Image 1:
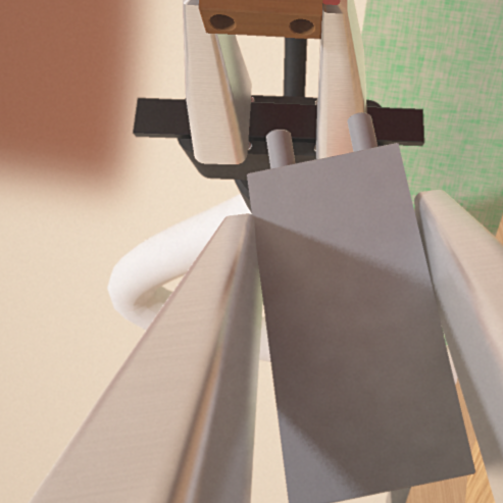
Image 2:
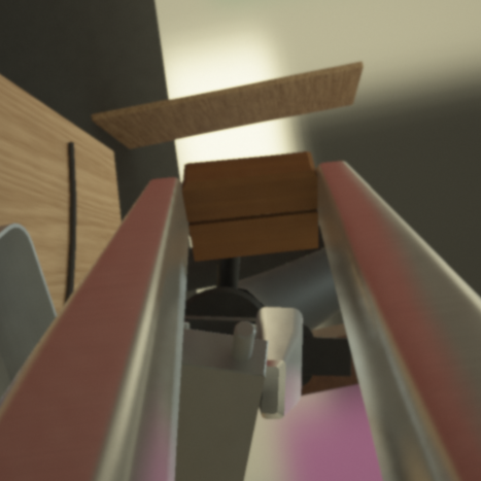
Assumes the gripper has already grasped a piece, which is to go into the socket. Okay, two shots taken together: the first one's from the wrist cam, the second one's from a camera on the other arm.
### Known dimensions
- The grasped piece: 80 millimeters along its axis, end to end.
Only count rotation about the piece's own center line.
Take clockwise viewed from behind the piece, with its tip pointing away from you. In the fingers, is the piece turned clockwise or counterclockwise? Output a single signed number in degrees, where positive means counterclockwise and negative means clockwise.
5
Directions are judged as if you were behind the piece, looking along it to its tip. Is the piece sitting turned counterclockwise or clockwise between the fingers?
Counterclockwise
